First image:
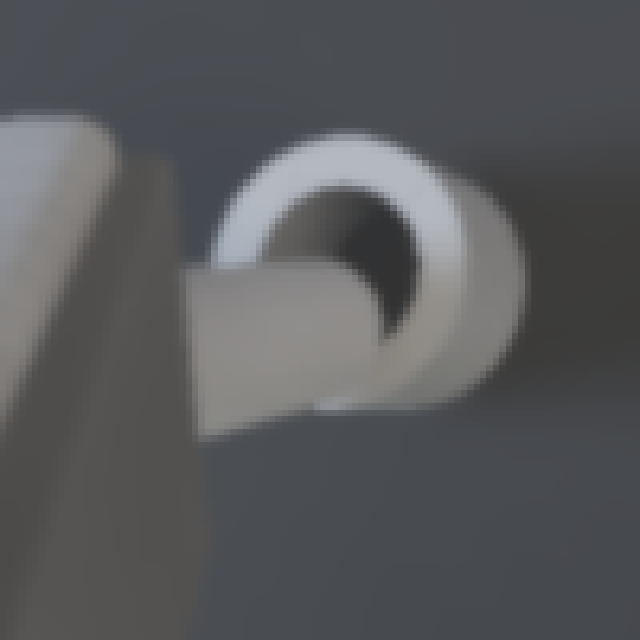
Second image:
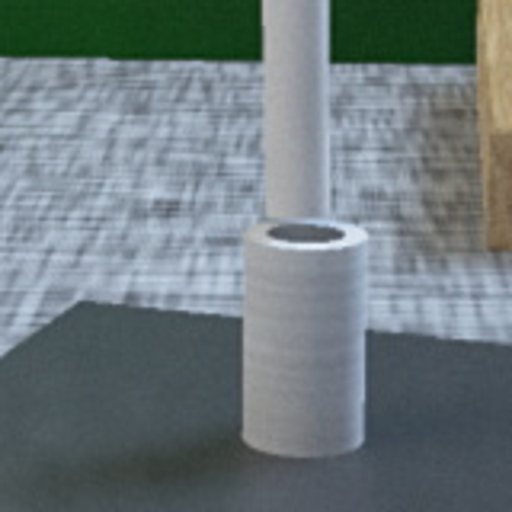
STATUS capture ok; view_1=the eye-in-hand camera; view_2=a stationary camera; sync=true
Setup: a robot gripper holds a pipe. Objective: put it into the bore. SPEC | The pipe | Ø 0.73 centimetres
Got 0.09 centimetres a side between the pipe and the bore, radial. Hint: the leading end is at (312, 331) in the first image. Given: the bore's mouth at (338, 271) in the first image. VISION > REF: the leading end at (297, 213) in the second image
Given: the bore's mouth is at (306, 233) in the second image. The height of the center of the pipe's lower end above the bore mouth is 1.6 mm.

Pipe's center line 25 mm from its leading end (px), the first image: (197, 351)
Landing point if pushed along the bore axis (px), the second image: (297, 227)
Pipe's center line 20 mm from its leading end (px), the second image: (295, 39)
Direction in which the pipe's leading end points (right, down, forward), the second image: [0.02, 0.99, 0.14]

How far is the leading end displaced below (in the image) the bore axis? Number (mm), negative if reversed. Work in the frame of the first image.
+3.1

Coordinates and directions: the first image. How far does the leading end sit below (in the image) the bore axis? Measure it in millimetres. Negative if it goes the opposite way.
+3.1
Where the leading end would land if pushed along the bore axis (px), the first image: (318, 332)

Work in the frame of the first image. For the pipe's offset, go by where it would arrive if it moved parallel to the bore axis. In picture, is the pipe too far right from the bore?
No

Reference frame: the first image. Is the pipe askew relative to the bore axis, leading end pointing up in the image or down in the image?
Up

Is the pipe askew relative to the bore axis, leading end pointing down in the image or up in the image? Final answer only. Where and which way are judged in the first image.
Up
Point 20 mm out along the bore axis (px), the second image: (309, 60)

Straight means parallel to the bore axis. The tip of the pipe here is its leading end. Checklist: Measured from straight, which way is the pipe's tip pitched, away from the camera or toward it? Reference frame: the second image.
The tip is pitched 3° toward the camera.

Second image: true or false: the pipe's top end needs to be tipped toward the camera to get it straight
true
